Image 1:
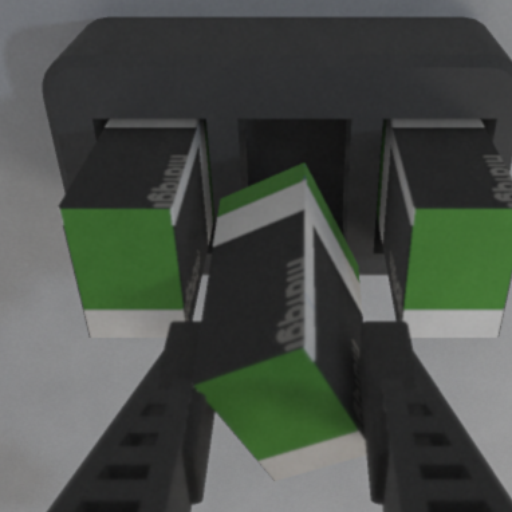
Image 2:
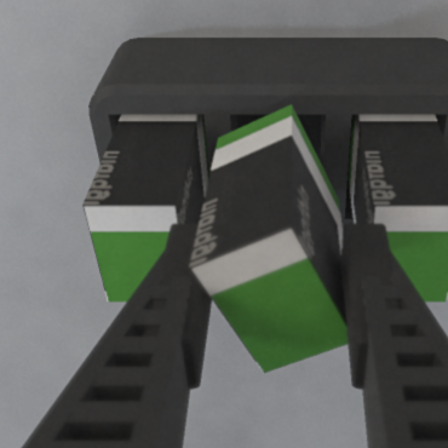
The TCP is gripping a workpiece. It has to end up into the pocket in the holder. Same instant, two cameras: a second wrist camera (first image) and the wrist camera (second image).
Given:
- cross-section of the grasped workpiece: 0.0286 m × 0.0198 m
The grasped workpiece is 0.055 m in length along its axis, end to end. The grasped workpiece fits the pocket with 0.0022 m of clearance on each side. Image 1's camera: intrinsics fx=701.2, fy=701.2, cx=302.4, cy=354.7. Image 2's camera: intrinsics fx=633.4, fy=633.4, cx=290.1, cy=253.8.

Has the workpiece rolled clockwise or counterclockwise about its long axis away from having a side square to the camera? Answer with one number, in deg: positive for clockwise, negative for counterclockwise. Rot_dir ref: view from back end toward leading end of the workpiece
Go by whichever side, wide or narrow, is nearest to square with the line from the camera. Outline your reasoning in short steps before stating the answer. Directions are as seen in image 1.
Across its leading end, its midline runs from (252, 248) to (332, 215)
Square to the camera, that would run from (247, 231) to (336, 233)
So it's rolled about 27° counterclockwise
Answer: -27
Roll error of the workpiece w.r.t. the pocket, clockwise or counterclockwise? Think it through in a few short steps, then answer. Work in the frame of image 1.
Across its leading end, its midline runs from (252, 248) to (332, 215)
Matched to the pocket, that would run from (247, 232) to (336, 232)
So it's rolled about 25° counterclockwise
Answer: counterclockwise
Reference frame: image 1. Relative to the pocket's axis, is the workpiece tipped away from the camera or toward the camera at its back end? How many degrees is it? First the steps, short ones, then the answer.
If it were straight, the workpiece would be seen about 29° from end-on
It's seen about 34° from end-on
Its back end leans 34 - 29 = 5° away from the camera, so its leading end points toward the camera
Answer: 5 degrees away
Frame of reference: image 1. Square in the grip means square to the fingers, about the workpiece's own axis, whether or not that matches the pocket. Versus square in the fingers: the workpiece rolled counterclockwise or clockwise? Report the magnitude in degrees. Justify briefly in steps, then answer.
Across its leading end, its midline runs from (252, 248) to (332, 215)
Square in the fingers, that would run from (247, 232) to (336, 232)
So it's rolled about 25° counterclockwise
Answer: 25 degrees counterclockwise
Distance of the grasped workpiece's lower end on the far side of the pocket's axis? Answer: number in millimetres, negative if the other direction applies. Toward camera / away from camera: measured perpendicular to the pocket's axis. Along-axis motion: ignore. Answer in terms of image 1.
5.8
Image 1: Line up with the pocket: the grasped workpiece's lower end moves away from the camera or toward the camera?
toward
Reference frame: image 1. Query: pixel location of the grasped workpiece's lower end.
(292, 232)
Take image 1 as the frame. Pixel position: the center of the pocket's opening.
(295, 190)
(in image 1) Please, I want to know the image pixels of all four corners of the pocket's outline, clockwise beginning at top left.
(237, 118), (351, 118), (345, 254), (245, 254)
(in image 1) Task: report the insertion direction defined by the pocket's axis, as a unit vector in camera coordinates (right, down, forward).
[0.00, -0.63, 0.78]
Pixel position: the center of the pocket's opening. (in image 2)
(278, 170)
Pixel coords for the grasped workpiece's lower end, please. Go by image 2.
(280, 169)
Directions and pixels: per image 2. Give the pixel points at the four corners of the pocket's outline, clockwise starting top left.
(229, 114), (325, 114), (321, 219), (237, 219)
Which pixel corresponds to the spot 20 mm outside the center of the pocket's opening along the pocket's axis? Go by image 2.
(277, 214)
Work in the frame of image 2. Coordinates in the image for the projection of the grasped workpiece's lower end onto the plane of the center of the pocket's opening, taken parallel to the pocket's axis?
(280, 151)
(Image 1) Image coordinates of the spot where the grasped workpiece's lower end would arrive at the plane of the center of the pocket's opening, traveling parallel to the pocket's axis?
(292, 213)
